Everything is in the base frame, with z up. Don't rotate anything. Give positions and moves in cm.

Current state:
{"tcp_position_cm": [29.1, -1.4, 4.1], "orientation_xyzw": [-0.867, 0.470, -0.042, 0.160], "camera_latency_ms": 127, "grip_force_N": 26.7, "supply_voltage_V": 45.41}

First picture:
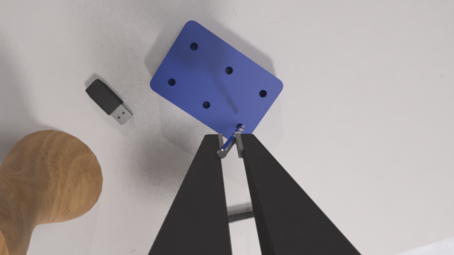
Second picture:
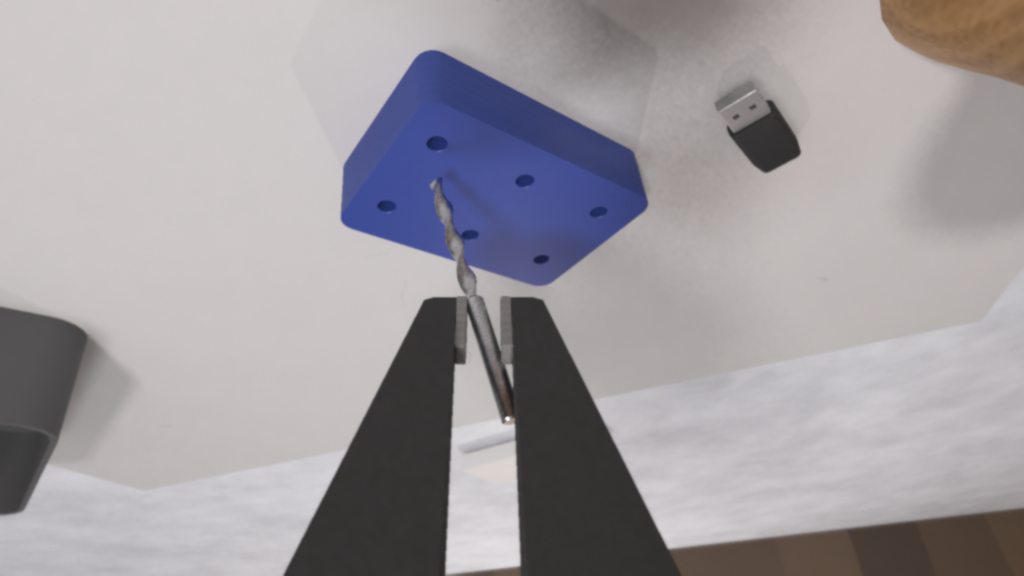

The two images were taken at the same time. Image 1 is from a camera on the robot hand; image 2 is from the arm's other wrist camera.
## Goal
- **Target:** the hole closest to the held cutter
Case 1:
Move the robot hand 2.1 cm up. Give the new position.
[29.1, -1.4, 6.2]
